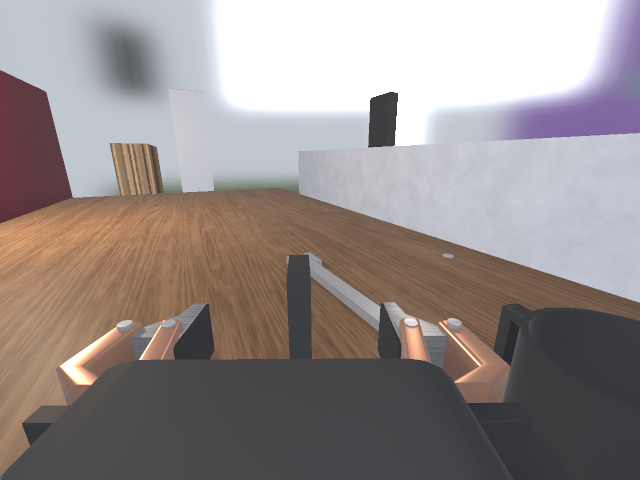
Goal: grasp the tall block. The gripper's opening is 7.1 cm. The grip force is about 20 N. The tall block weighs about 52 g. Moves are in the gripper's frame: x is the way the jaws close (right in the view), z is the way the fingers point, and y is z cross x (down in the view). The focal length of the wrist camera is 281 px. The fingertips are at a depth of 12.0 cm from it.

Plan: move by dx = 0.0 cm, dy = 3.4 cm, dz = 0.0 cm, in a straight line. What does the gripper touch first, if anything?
Nothing
